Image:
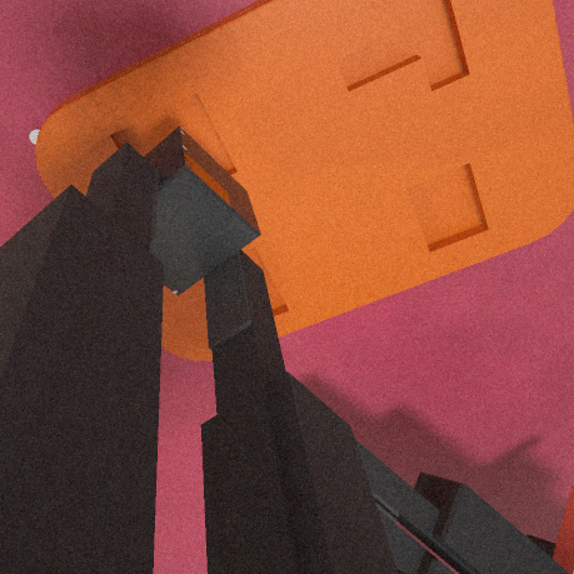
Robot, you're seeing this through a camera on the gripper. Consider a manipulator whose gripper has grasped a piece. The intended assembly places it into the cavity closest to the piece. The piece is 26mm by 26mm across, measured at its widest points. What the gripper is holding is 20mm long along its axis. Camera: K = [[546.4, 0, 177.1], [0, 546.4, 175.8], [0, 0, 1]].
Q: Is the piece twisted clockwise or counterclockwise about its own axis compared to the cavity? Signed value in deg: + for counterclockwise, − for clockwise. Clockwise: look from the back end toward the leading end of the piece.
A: +16

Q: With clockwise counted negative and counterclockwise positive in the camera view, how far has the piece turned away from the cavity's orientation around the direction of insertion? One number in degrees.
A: +16°

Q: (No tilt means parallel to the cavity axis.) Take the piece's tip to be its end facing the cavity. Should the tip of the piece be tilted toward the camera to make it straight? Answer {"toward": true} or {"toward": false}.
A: {"toward": false}

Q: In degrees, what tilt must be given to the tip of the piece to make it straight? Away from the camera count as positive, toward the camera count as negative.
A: +2°

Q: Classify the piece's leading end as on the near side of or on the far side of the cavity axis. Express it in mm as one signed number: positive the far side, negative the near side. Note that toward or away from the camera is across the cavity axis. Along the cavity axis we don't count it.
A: -0.1

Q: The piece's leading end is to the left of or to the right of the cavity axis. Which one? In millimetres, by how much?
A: 0.0 mm

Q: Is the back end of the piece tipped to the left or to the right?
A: right
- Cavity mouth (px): (175, 154)
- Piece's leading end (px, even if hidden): (176, 189)
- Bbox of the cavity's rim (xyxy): [109, 93, 237, 208]
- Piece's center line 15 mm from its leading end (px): (180, 223)
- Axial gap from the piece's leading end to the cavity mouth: 21.0 mm
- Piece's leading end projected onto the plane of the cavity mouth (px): (174, 153)
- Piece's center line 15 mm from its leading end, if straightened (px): (177, 221)
